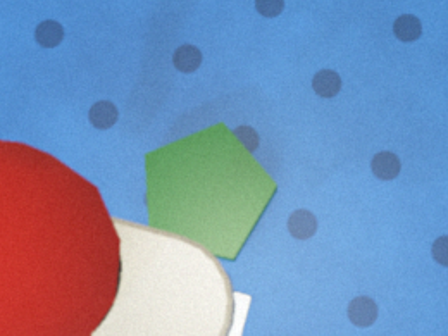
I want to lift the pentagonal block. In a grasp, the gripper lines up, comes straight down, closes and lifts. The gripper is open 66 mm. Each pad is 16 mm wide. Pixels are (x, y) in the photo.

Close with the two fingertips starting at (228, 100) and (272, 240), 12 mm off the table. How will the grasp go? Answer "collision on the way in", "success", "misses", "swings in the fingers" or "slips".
success
